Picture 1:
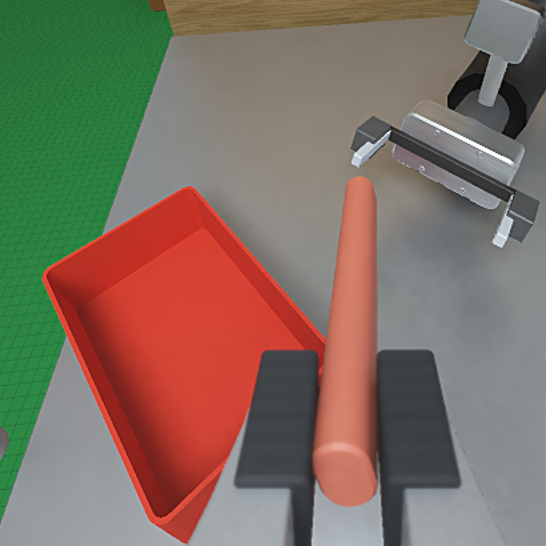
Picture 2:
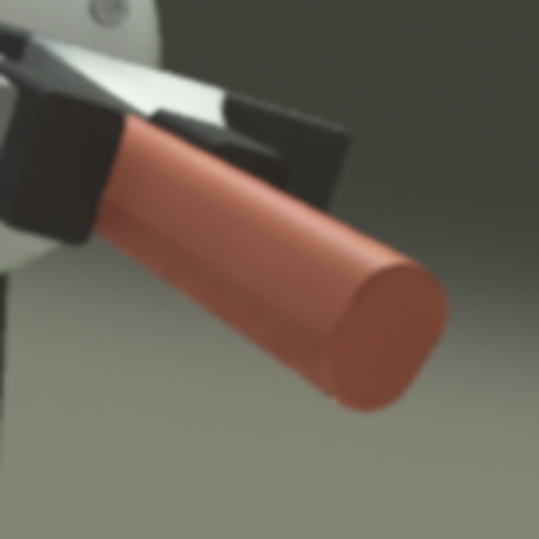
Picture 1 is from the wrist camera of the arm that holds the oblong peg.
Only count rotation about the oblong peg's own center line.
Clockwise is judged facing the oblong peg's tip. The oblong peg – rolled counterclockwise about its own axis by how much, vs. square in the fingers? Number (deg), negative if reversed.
-15
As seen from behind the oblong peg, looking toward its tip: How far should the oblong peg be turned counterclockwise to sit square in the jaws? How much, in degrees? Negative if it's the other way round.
-15
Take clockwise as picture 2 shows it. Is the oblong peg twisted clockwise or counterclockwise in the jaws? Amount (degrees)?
15 degrees clockwise
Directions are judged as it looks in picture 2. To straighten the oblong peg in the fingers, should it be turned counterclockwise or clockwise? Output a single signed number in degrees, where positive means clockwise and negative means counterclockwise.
-15
